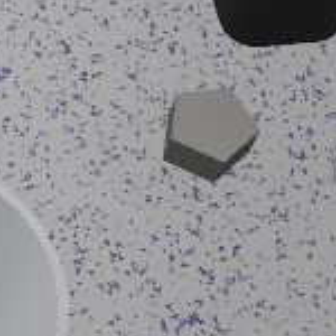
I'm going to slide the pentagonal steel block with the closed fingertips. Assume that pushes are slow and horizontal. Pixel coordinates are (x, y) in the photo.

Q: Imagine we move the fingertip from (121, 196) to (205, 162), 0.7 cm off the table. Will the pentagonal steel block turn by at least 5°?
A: Yes
